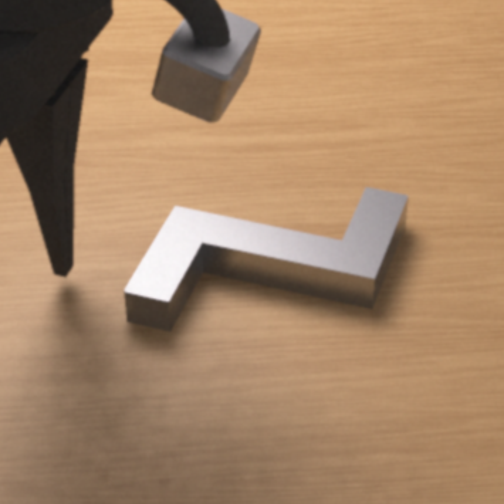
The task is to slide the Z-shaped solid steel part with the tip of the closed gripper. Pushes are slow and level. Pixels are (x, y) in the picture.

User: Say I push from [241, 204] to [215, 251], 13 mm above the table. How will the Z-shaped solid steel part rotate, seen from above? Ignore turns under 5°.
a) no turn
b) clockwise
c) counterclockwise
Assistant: c
